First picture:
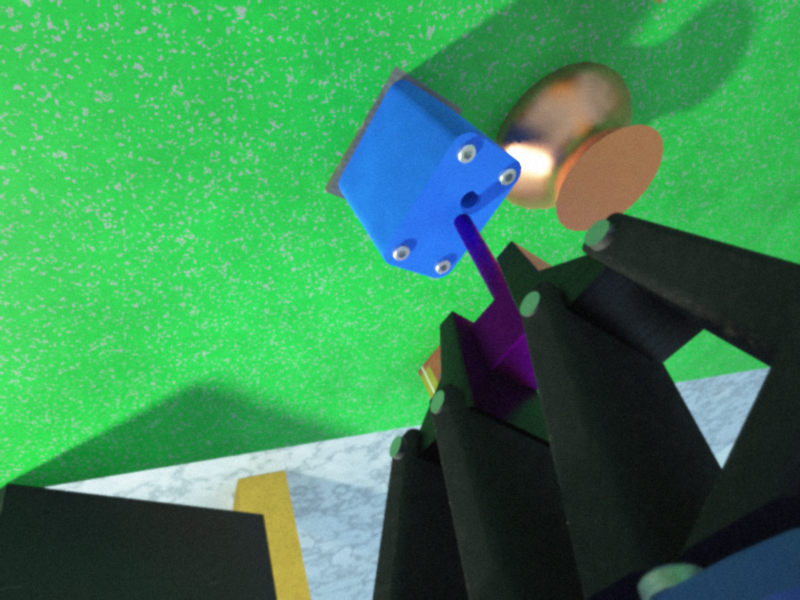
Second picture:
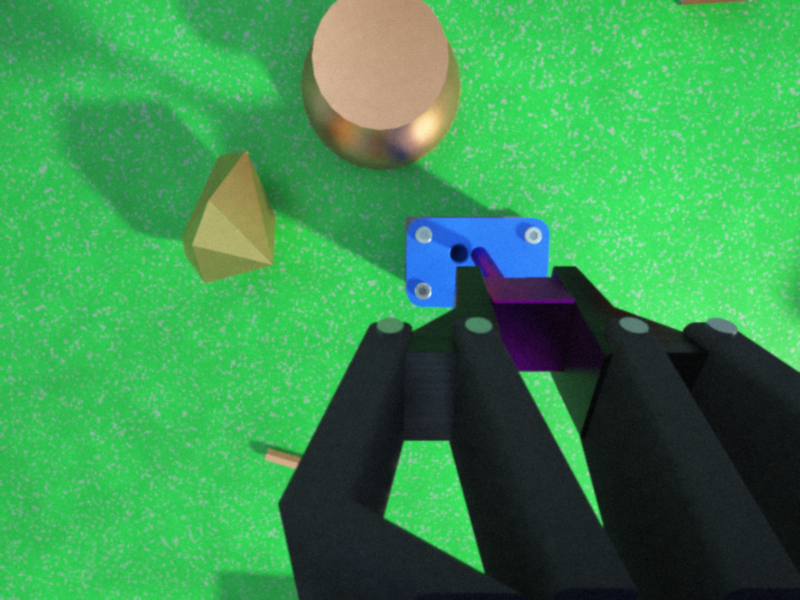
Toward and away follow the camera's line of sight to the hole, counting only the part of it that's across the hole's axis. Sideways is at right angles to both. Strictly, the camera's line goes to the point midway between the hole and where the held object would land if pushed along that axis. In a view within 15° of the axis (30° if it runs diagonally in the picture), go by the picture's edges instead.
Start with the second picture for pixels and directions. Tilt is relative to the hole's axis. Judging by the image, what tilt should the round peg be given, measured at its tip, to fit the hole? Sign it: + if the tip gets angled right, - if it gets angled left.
3°
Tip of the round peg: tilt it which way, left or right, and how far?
3° to the right
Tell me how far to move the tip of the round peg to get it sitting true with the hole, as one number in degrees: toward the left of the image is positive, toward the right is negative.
-3°
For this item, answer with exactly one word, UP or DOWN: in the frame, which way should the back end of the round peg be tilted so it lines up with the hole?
UP
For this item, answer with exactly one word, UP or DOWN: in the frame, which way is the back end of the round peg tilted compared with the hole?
DOWN
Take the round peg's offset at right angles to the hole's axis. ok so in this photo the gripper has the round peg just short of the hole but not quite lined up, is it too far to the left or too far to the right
too far to the right
